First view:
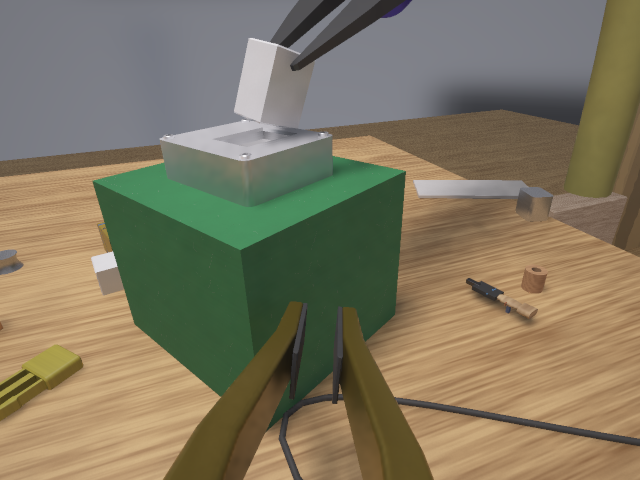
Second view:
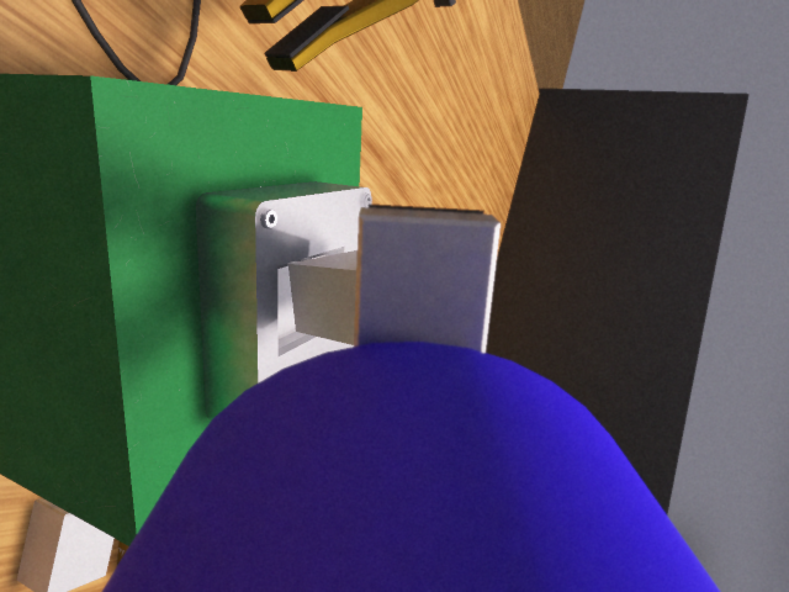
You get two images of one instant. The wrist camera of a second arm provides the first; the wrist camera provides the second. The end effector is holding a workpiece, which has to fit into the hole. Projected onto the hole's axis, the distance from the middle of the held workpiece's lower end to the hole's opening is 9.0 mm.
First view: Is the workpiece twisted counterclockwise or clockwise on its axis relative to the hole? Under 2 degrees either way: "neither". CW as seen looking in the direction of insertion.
neither
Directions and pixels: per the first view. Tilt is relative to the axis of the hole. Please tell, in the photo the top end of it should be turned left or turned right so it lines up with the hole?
left
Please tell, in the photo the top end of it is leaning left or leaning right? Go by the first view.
right
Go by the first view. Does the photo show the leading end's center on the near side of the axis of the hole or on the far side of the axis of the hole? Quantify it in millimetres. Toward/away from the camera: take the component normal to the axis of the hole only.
near side, 2.2 mm
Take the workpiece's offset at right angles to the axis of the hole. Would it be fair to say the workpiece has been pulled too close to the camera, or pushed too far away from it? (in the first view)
pulled
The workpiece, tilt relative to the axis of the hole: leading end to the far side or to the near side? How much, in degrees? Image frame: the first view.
near side, 4 degrees
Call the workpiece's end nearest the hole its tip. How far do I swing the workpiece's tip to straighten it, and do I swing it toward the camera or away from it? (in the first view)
4°, away from the camera
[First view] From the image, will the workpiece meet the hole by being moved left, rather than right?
Yes
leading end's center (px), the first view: (266,121)
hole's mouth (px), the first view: (255,136)
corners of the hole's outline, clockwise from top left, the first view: (216,138), (262,128), (293,133), (247,145)
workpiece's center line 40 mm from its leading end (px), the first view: (282,53)
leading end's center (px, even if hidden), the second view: (327,288)
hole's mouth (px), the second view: (313,298)
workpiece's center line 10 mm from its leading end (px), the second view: (345,291)
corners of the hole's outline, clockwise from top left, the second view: (281,270), (341,251), (339,320), (281,350)
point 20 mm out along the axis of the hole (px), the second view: (358,308)
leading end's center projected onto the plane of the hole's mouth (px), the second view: (306,284)
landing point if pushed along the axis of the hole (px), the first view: (267,136)
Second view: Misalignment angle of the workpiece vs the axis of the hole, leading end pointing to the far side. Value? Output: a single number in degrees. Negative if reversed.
18
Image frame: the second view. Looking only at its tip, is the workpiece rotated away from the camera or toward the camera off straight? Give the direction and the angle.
Away from the camera, 18°
